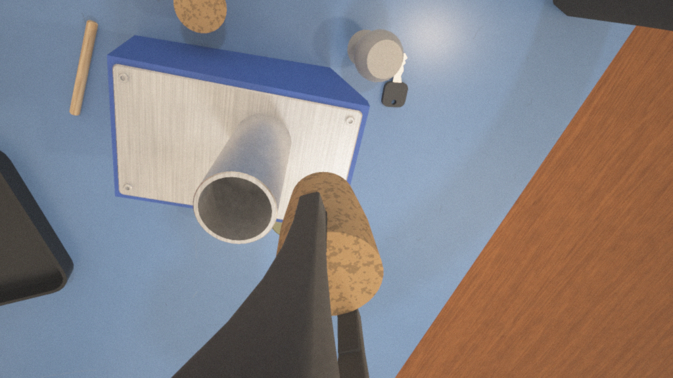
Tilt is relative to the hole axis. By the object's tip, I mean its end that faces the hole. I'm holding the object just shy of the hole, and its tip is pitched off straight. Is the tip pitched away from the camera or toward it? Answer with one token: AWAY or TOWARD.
TOWARD

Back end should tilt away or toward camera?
toward

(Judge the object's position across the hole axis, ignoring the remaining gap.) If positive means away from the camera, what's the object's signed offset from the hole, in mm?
-14.7 mm

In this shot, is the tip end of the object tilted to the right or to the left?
It's tilted to the left.

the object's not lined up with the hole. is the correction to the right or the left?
to the left

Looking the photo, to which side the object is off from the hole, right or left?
Right

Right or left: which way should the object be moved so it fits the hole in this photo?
left
